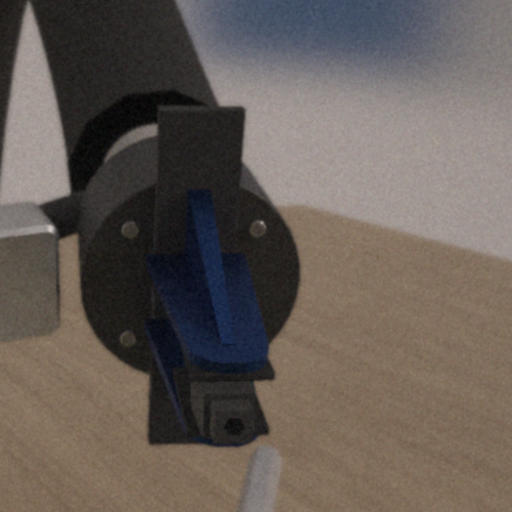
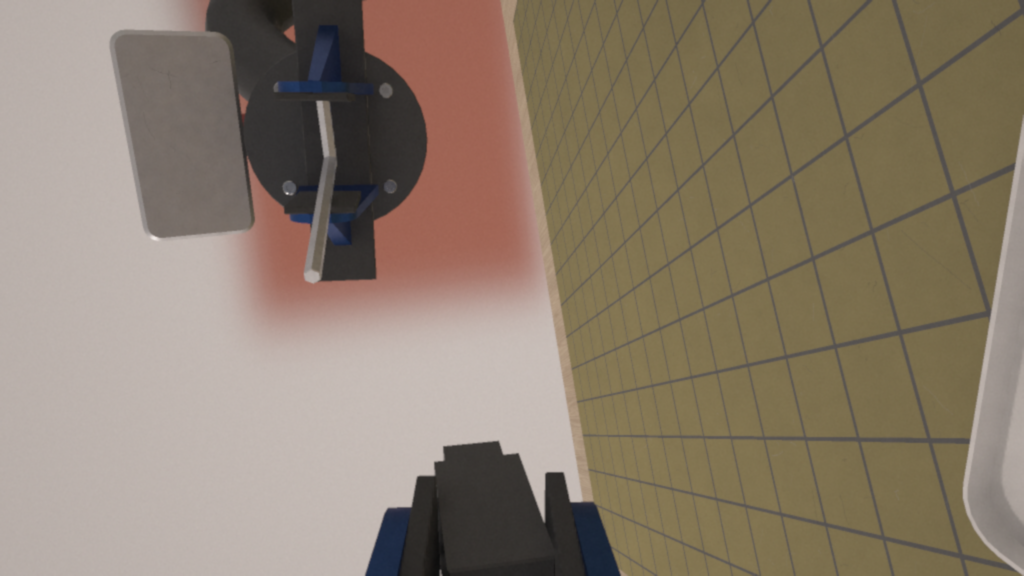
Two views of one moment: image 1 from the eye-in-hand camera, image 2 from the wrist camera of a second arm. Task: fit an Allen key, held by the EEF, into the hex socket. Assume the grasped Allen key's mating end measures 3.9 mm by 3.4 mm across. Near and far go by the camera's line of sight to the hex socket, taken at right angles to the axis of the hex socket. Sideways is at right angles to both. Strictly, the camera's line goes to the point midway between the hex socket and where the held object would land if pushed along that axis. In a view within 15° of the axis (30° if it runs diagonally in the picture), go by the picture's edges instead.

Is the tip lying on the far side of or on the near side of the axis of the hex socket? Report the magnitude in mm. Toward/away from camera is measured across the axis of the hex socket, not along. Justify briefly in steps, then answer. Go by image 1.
Image 1: tip at (266, 458), hex socket at (234, 427)
Image 2: tip at (312, 276), hex socket at (471, 470)
Let g be the gap along the axis, d the offset away from image 1's camera, and s the offset to the right in image 1
s ≈ 2.5 mm
In image 1 it looks 5.0 mm out along the axis: 0.45 g + 0.89 d - 0.01 s = 5.0
In image 2 it looks 48.4 mm out along the axis: 0.54 g - 0.48 d - 0.69 s = 48.4
Solving: g = 67.5 mm, d = -28.5 mm
So: Near side, 28.5 mm
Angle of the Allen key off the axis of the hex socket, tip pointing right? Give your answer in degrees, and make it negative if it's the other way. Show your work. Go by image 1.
Tip at (266, 458)
10 mm back along its center line: (258, 497)
If it were straight, that would be at (285, 498)
The difference has a component of 24.6 px left
At about 8.91 px/mm, that's 24.6 / 8.91 = 2.8 mm
Its rear end leans asin(2.8 / 10) = 16° that way, so its tip points right
So: +16
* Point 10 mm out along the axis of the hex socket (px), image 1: (243, 448)
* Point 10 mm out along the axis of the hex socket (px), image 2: (463, 432)
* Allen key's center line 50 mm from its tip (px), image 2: (327, 181)
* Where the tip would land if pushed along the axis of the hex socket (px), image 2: (249, 422)
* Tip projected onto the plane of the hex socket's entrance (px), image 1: (191, 302)
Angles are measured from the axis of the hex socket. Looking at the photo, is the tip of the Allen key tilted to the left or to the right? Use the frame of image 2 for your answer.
To the right.
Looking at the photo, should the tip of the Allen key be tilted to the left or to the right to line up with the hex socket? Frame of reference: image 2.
To the left.
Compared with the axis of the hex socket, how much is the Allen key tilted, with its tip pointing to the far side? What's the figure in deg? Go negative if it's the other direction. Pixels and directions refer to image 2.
+18
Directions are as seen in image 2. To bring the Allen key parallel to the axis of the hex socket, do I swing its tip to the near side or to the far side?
Near side
